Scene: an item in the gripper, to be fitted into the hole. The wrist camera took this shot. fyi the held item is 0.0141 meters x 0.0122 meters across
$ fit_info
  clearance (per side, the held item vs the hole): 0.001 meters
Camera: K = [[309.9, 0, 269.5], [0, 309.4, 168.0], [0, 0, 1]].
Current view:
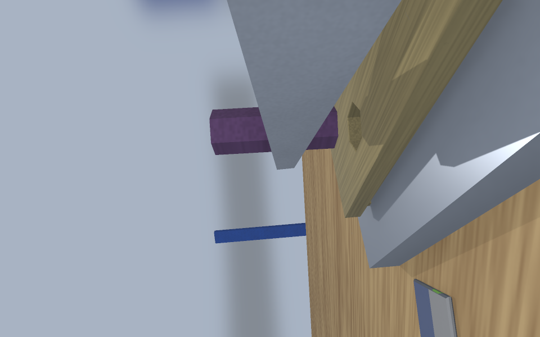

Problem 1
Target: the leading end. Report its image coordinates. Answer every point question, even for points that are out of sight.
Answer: (333, 125)

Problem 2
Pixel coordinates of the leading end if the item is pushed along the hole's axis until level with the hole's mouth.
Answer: (359, 123)

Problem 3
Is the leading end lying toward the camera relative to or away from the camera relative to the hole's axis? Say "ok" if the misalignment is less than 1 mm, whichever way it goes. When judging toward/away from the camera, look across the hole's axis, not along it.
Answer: toward

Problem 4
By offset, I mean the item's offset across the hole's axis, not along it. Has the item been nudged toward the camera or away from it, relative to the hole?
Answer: Toward it

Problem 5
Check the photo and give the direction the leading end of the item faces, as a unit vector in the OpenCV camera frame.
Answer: [1.00, -0.06, 0.00]

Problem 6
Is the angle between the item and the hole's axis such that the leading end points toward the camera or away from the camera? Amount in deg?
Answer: toward, 1°

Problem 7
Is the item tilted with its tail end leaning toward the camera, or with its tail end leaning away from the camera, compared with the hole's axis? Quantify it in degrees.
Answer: away, 1°

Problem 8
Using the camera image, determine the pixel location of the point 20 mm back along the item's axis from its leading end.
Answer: (269, 129)

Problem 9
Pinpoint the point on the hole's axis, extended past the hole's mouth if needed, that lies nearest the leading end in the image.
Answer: (329, 128)

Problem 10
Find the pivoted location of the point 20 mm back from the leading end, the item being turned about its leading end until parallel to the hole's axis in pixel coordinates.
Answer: (269, 130)

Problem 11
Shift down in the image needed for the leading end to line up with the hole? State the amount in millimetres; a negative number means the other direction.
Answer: 0.9

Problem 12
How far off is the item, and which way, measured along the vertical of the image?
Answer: 0.9 mm toward the top

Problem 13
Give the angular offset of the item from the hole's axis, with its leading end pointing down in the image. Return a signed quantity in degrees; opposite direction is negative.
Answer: 1

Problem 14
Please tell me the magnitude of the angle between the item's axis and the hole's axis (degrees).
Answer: 2°
